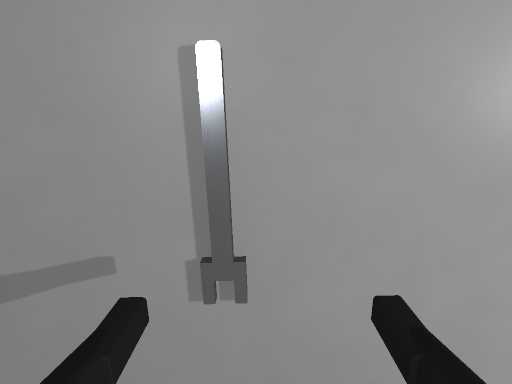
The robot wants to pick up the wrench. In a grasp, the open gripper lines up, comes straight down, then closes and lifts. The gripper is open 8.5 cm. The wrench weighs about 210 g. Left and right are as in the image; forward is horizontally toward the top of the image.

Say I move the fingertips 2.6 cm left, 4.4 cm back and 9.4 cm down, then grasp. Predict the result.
It's held firmly, and lifts cleanly.
